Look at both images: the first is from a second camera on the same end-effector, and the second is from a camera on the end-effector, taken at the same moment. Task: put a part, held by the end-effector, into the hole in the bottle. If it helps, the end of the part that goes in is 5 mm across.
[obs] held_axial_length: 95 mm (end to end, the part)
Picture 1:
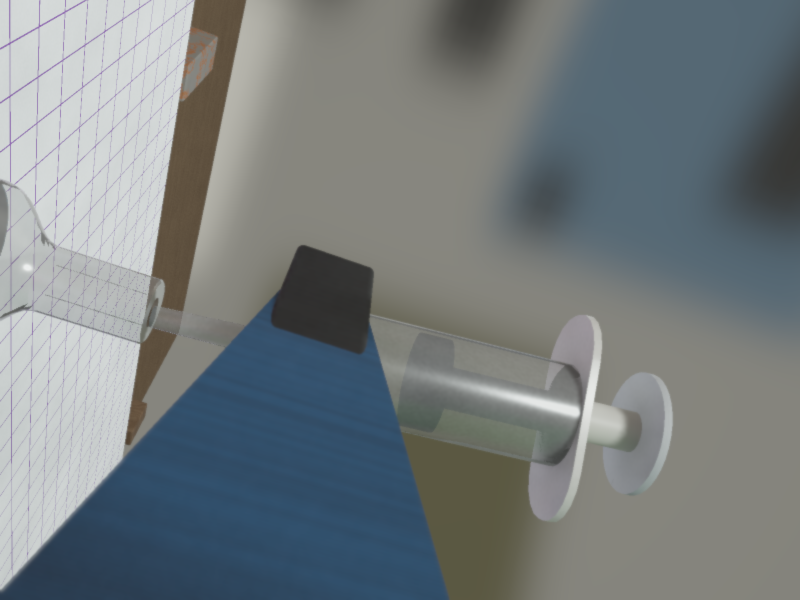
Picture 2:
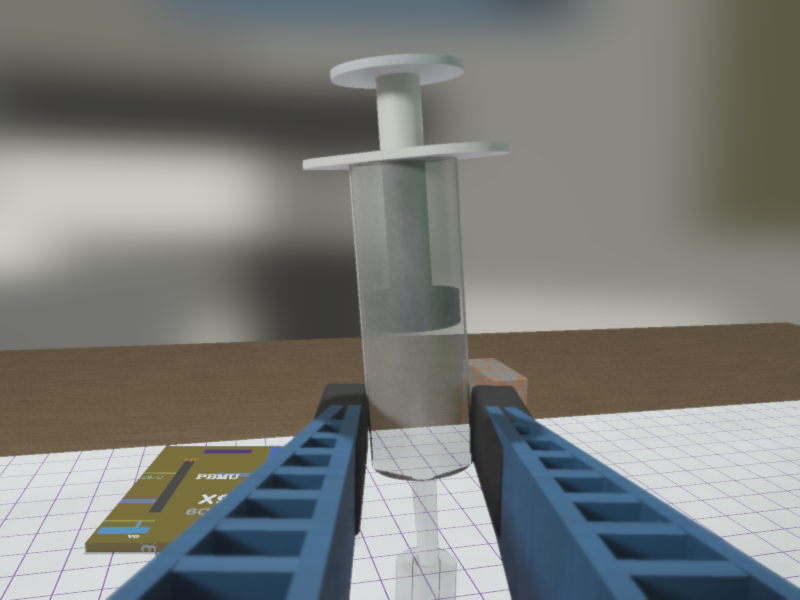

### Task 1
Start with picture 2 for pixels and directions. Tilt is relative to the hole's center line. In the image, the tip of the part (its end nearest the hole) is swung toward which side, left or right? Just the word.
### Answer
right
